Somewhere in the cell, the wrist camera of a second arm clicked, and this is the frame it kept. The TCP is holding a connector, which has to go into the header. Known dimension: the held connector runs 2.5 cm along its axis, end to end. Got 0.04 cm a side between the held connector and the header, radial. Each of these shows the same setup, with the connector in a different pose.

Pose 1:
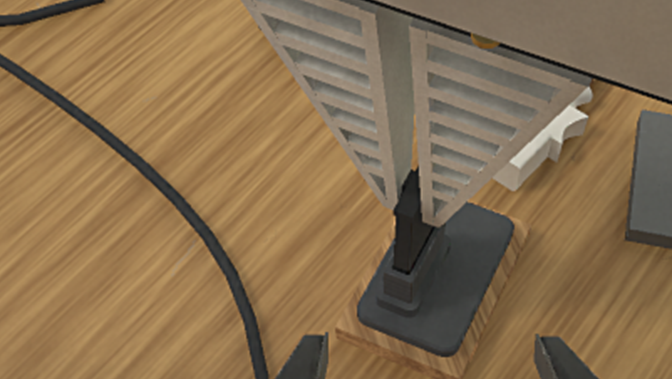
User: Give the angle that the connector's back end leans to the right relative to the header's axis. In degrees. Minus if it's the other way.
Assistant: 0.1
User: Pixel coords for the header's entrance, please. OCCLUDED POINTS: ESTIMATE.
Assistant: [415, 243]

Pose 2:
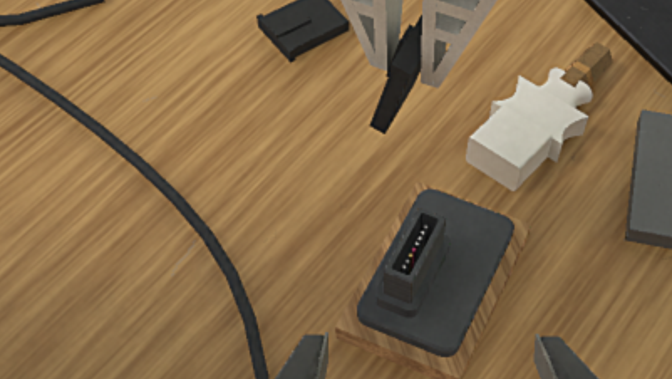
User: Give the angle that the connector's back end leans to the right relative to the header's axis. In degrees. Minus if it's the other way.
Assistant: 13.3
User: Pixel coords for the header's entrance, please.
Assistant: [415, 243]

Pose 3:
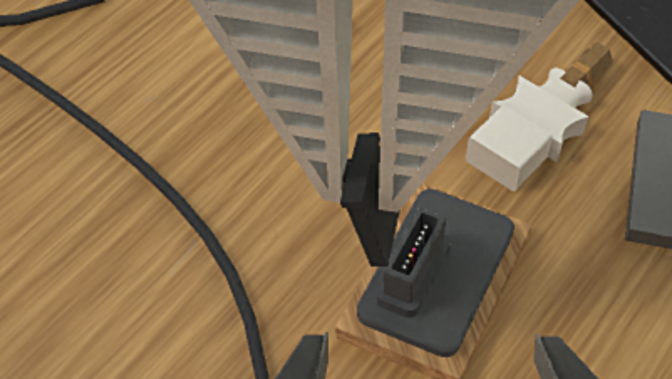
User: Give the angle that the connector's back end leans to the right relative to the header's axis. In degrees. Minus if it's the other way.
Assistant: -15.0
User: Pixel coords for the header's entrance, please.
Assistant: [415, 243]

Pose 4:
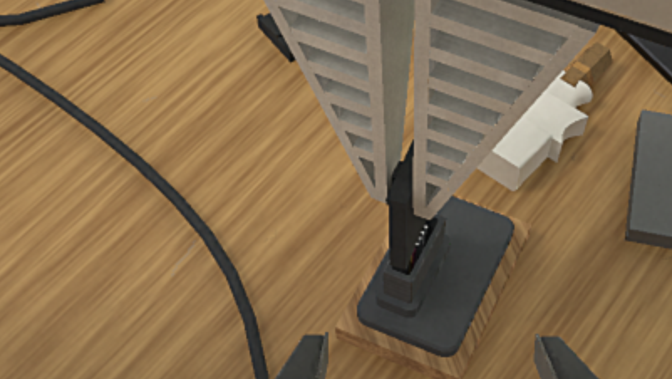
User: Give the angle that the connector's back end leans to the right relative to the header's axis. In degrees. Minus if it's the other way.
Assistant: -2.1
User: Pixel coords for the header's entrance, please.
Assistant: [415, 243]

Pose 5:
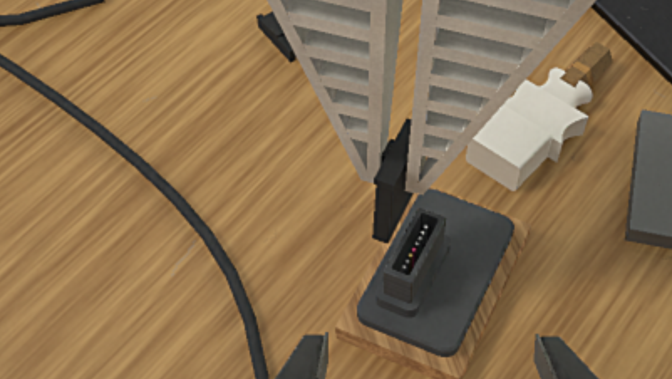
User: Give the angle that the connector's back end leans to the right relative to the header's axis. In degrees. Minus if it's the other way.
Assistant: 2.2
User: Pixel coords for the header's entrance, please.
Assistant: [415, 243]

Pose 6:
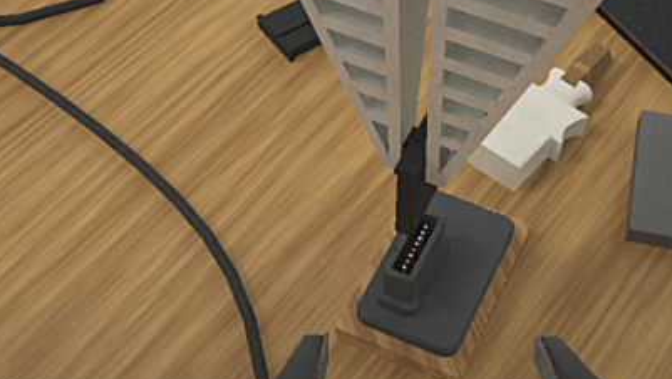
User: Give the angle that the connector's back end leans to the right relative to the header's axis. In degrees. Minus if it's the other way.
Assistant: 0.0
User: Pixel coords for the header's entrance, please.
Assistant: [415, 243]

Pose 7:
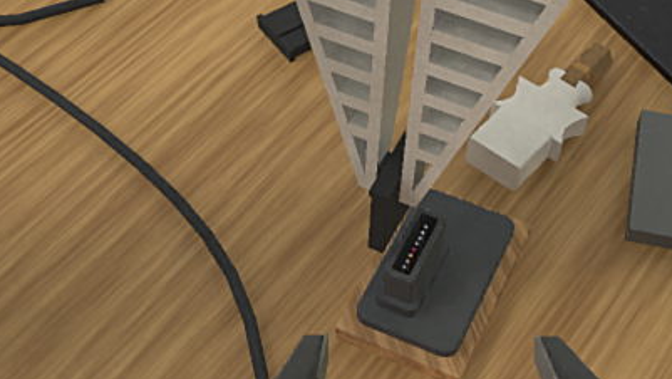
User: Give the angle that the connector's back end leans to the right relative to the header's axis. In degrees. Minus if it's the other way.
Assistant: 2.3
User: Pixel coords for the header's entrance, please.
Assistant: [415, 243]

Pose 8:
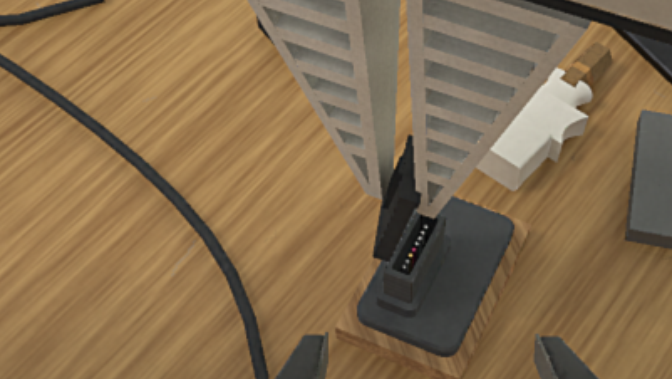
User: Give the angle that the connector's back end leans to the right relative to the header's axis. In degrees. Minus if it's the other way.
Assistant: 15.1
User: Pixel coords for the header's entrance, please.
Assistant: [415, 243]
